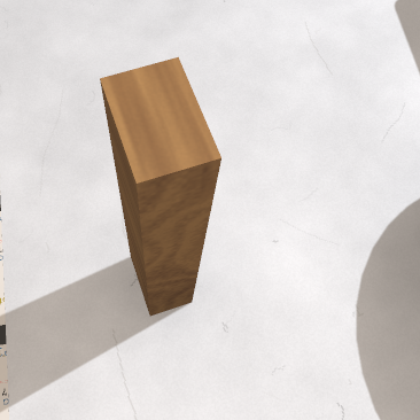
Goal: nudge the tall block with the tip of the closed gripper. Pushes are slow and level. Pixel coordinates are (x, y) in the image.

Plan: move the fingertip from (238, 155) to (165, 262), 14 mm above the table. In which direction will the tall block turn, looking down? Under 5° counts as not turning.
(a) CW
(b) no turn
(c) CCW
c
